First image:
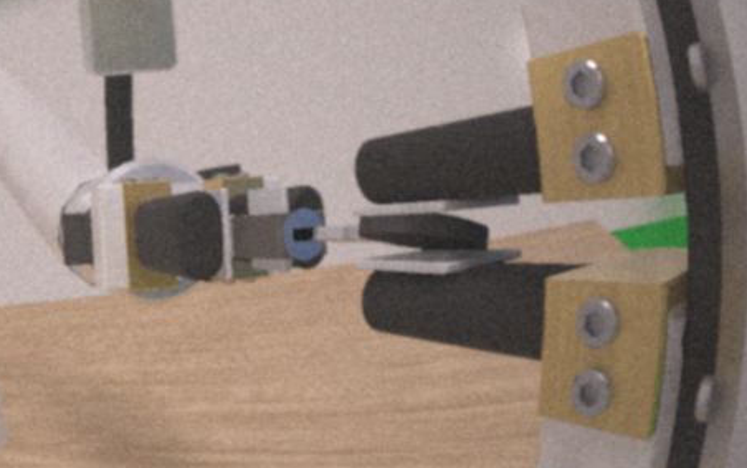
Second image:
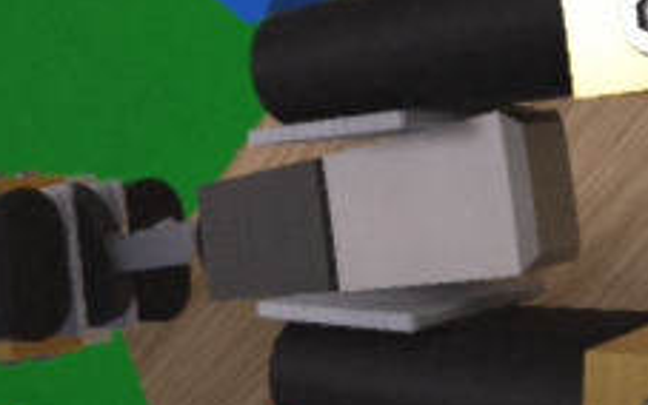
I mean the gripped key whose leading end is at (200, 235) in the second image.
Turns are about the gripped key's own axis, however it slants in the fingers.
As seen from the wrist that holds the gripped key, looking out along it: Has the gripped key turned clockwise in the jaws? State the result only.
Yes

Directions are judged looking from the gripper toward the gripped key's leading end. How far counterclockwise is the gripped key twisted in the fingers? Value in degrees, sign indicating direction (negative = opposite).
-13

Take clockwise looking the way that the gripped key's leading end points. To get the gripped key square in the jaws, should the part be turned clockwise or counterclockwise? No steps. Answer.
Counterclockwise

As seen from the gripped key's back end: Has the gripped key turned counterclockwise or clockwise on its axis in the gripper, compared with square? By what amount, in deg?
Clockwise, 13 deg
